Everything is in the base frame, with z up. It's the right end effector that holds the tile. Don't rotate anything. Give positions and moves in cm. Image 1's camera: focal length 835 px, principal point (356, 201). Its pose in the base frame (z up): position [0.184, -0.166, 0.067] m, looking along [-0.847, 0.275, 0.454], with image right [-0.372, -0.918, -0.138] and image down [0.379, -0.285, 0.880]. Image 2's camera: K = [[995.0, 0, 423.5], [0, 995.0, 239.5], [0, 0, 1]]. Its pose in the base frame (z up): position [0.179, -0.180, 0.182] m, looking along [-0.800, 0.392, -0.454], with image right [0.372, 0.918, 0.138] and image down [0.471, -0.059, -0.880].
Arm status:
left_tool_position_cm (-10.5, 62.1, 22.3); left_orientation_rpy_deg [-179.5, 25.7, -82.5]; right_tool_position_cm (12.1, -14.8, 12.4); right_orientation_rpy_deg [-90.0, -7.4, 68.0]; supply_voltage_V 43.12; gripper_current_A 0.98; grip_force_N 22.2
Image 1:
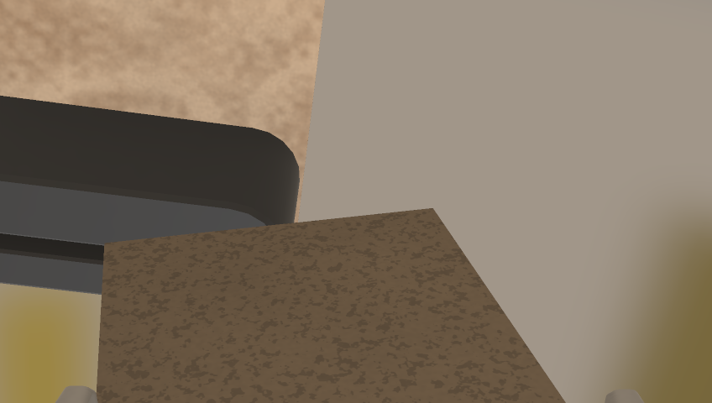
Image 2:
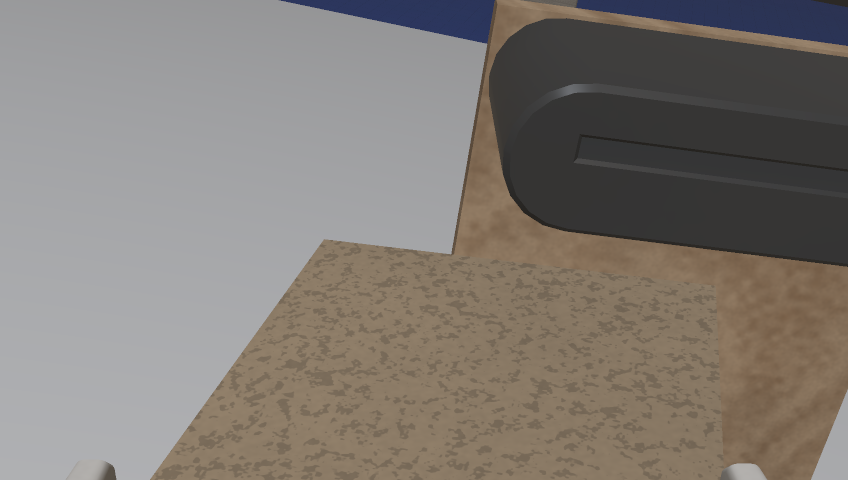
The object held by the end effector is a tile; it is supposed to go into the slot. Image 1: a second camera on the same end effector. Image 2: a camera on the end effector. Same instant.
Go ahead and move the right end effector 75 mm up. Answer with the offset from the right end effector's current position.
(0.0, 0.0, 7.5)
